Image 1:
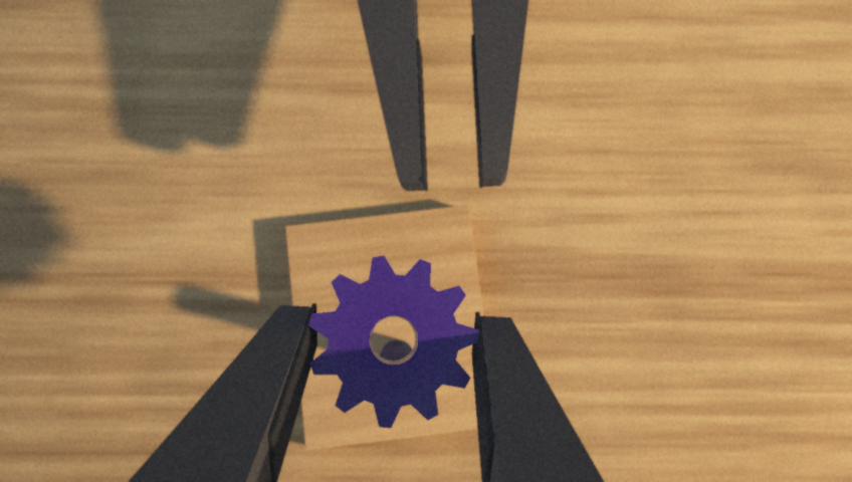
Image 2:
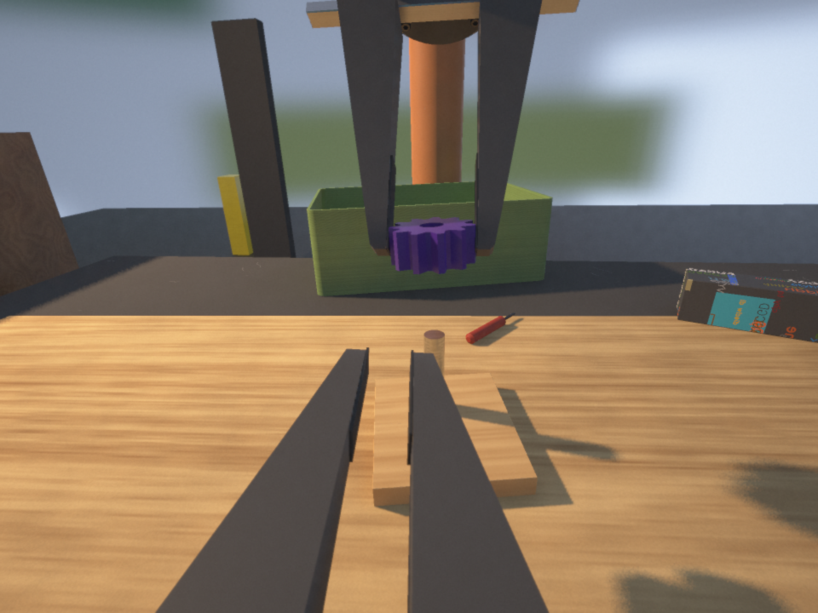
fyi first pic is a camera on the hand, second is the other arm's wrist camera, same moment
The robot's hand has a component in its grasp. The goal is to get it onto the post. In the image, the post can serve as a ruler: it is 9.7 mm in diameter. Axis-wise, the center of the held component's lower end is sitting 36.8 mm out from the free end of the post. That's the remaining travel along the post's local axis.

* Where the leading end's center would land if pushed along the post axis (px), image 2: (433, 339)
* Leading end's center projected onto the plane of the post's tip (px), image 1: (397, 338)
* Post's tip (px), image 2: (434, 334)
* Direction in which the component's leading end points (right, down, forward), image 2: [0.07, 0.93, 0.37]
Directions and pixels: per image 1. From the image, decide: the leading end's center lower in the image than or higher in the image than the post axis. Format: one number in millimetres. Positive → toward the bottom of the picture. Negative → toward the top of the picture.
-5.2
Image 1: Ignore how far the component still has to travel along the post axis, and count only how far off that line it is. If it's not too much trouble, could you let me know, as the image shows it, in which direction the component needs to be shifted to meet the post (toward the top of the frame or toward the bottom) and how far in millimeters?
Toward the bottom of the frame, 5.2 mm
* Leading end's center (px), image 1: (393, 338)
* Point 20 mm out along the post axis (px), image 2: (434, 294)
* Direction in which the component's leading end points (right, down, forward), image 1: [-0.06, 0.13, 0.99]
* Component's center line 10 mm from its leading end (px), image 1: (393, 339)
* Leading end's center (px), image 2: (433, 261)
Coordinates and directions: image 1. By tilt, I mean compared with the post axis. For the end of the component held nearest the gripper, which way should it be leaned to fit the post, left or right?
left
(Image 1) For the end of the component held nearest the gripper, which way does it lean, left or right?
right
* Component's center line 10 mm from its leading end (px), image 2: (432, 238)
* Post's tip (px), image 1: (397, 357)
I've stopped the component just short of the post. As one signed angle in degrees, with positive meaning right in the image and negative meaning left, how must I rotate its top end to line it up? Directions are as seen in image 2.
2°
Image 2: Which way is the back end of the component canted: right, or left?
It's canted left.
